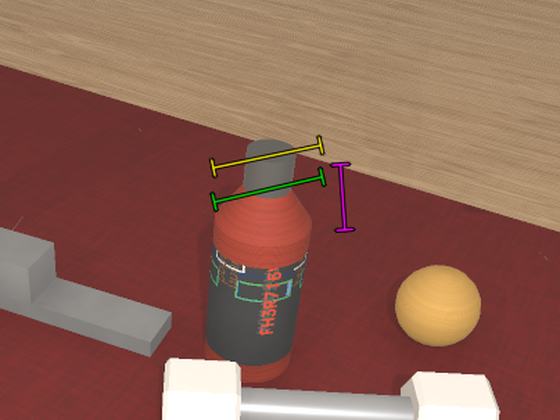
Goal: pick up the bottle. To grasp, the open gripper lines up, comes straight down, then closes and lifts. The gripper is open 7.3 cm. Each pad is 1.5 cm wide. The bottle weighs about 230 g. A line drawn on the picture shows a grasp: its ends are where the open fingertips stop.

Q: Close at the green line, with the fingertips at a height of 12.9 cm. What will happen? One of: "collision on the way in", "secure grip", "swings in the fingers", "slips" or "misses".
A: secure grip
